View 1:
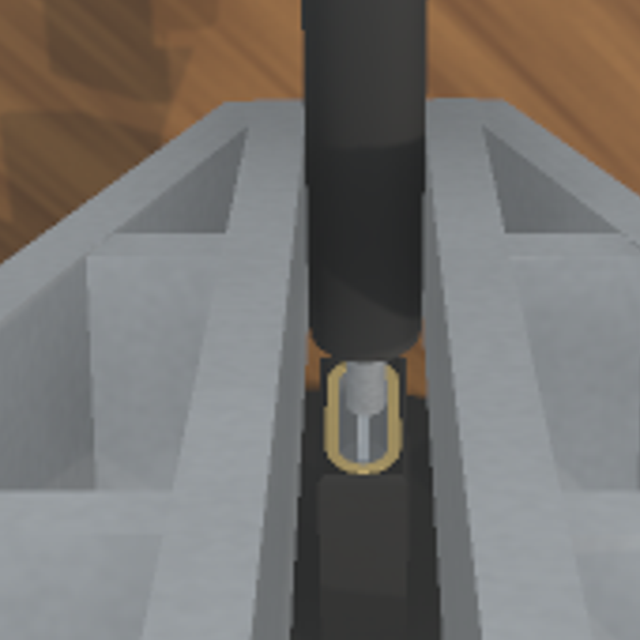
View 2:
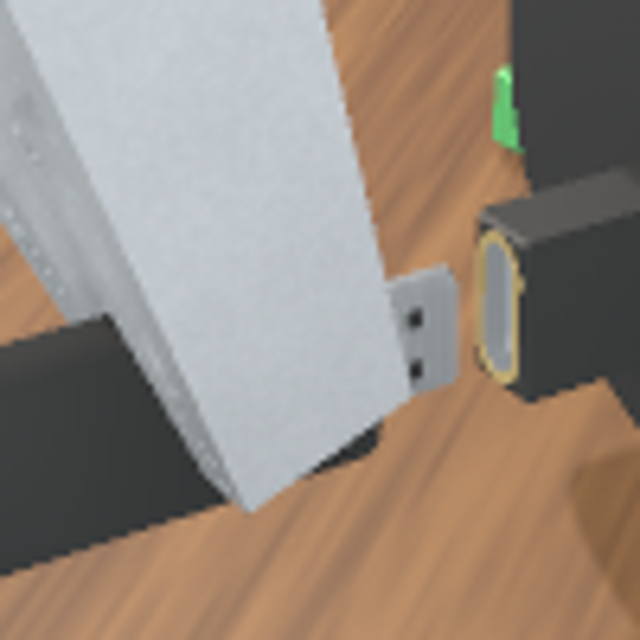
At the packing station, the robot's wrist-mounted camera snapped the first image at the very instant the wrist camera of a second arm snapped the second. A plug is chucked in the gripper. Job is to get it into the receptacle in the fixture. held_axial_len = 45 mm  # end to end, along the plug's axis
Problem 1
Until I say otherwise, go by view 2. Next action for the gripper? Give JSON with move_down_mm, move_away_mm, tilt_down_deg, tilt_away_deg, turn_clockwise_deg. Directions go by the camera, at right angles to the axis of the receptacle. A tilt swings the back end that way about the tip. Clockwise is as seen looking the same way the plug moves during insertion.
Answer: {"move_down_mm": 0.0, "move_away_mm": -0.2, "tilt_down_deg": 0, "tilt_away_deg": 0, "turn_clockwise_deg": 0}
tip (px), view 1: [365, 373]
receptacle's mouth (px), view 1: [363, 414]
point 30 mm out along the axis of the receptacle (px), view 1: [361, 39]
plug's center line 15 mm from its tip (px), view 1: [365, 192]
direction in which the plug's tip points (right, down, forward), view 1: [0.02, 0.78, 0.63]
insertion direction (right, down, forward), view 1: [0.02, 0.78, 0.63]
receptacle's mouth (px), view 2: [498, 308]
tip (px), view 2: [448, 323]
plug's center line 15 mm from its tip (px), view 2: [242, 387]
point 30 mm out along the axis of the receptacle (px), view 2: [77, 437]
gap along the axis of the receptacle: 4 mm
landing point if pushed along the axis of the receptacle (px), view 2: [497, 308]
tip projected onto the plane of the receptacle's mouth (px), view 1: [365, 413]
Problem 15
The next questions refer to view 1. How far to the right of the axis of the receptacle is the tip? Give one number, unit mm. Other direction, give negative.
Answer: 0
